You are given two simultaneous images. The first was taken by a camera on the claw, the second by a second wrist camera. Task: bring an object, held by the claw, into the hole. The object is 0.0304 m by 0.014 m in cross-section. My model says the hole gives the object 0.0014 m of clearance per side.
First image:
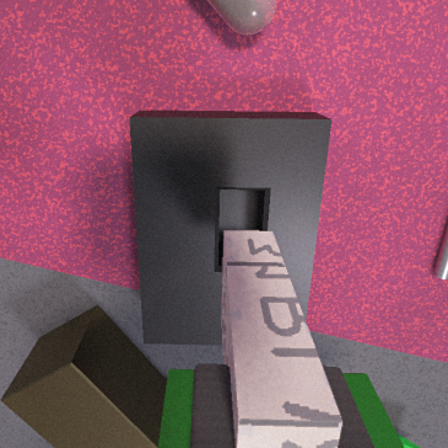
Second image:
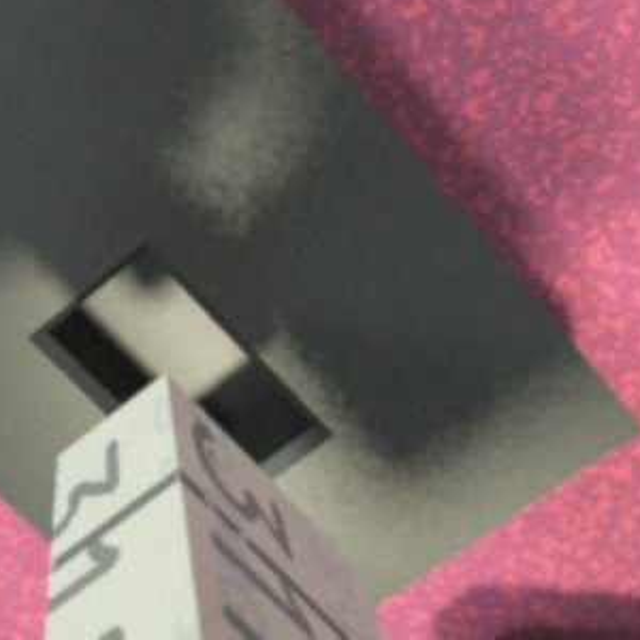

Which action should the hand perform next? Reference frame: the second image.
It's lined up and straight, so slide it straight in.
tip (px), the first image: x=245, y=275
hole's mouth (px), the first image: x=241, y=232
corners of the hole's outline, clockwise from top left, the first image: x=220, y=191, x=266, y=192, x=260, y=269, x=218, y=268
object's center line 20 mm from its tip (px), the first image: x=255, y=332
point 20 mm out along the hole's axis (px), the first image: x=247, y=266
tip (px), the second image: x=211, y=514
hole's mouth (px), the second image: x=183, y=387
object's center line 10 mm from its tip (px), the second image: x=225, y=591
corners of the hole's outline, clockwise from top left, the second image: x=45, y=338, x=147, y=256, x=316, y=434, x=216, y=506
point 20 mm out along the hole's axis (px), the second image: x=200, y=493
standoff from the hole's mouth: 0.0240 m
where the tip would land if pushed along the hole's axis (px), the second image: x=189, y=381
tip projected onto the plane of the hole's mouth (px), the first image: x=238, y=232

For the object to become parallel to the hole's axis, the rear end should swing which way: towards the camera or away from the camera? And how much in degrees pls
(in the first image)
0°
